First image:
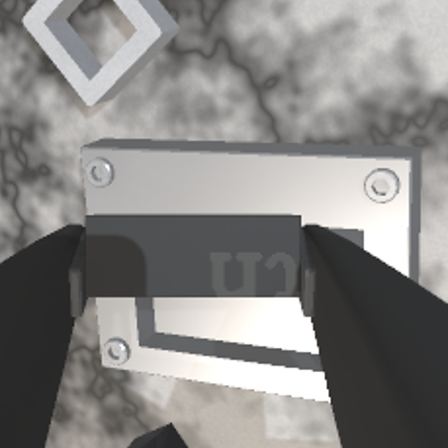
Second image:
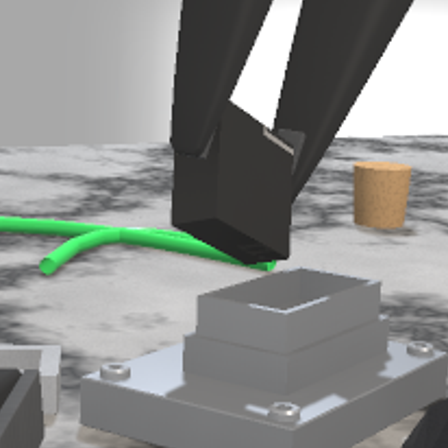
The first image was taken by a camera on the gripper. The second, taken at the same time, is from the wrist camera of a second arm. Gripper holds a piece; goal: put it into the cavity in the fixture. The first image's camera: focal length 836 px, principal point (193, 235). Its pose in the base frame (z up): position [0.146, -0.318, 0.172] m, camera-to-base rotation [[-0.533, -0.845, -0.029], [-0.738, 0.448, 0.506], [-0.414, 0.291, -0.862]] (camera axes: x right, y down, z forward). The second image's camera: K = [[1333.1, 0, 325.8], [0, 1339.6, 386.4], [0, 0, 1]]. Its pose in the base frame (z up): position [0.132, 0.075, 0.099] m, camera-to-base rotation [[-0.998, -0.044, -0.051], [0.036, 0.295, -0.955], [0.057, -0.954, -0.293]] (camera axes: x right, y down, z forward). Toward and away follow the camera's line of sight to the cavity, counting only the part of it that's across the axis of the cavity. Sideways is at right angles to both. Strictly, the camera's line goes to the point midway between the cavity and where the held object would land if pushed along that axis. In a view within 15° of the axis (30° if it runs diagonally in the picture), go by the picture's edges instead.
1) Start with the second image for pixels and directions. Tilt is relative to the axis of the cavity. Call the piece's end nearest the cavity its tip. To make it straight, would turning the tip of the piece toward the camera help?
No
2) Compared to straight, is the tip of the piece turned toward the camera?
Yes
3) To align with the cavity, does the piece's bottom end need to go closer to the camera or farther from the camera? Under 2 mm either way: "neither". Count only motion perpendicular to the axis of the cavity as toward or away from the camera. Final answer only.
closer
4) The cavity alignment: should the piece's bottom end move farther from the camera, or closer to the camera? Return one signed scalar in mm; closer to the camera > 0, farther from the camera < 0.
7.1
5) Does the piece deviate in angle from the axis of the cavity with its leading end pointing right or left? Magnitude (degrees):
right, 0.2°
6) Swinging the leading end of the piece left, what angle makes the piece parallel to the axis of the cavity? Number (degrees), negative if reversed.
0.2
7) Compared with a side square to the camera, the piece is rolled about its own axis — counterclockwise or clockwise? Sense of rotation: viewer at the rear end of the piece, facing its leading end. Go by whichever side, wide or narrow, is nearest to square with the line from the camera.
clockwise
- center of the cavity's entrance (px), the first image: (224, 312)
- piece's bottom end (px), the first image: (193, 247)
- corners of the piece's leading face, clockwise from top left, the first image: (105, 214), (280, 214), (280, 280), (105, 280)
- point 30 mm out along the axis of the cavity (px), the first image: (156, 378)
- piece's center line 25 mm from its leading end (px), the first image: (193, 254)
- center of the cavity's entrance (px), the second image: (293, 287)
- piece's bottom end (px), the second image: (232, 242)
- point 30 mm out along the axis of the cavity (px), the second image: (299, 159)
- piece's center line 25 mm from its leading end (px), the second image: (236, 143)
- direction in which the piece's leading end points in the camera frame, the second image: [-0.03, 0.98, -0.21]
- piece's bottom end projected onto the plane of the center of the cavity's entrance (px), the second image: (230, 278)
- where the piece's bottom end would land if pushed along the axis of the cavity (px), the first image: (211, 234)
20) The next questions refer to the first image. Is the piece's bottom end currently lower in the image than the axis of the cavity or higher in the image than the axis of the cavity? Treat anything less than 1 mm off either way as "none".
higher
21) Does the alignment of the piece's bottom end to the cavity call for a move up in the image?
no
